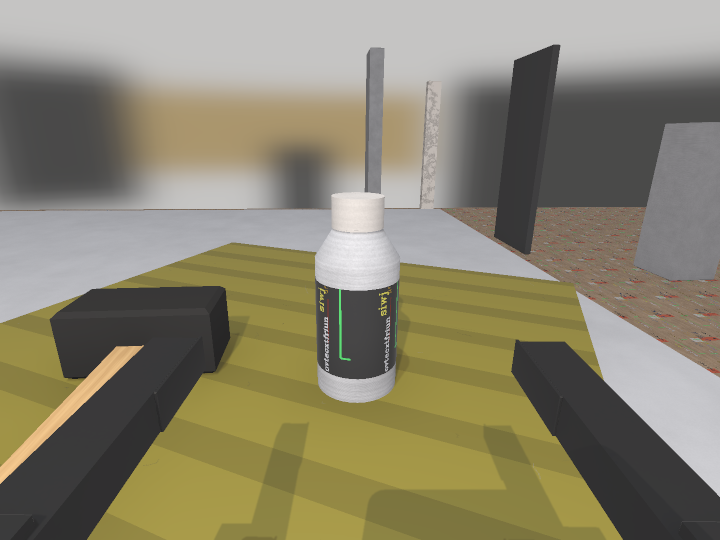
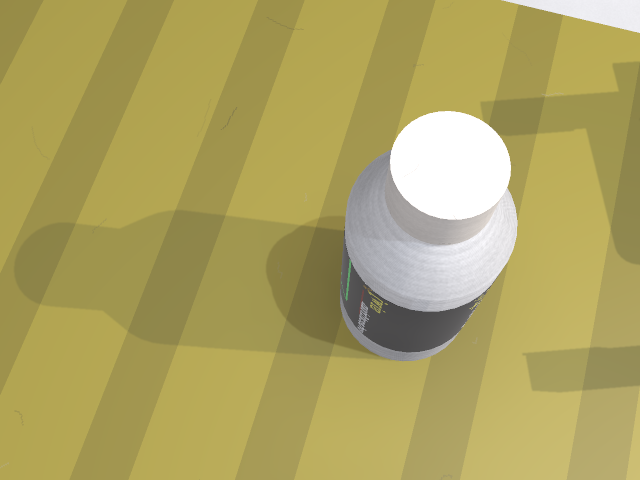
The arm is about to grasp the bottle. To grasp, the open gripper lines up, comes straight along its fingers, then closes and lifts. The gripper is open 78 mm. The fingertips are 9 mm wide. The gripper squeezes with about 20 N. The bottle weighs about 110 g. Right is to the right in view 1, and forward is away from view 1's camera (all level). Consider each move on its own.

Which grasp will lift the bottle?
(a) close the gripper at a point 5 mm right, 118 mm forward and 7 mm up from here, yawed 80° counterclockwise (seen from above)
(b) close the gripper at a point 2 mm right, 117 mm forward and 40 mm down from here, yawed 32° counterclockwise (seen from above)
(b)
